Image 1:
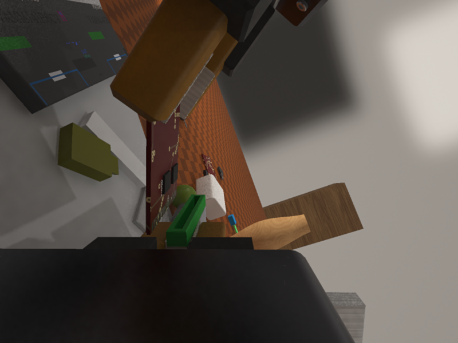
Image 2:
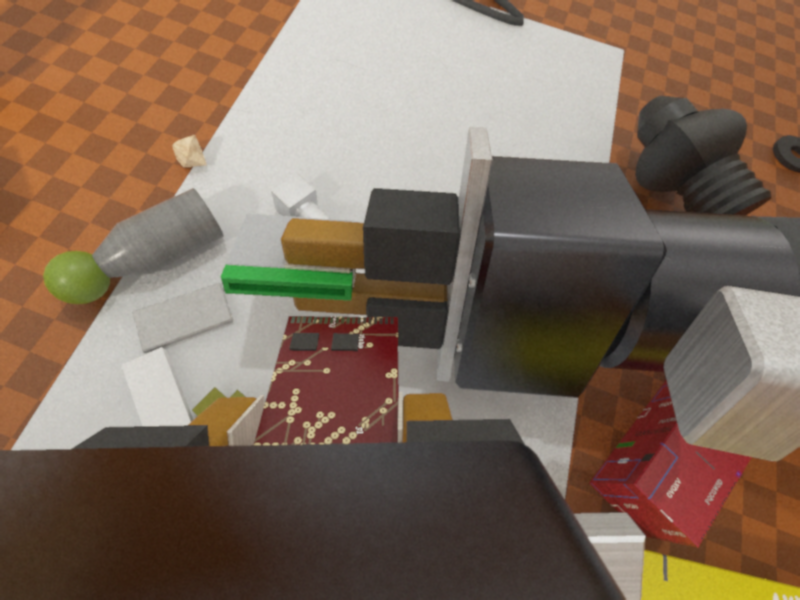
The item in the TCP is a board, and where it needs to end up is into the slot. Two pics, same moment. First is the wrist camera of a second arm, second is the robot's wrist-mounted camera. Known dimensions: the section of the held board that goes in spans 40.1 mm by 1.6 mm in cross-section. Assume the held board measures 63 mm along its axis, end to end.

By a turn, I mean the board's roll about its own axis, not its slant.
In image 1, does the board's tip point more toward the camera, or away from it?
Away
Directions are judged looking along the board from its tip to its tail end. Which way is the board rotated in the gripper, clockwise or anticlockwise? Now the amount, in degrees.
3° anticlockwise
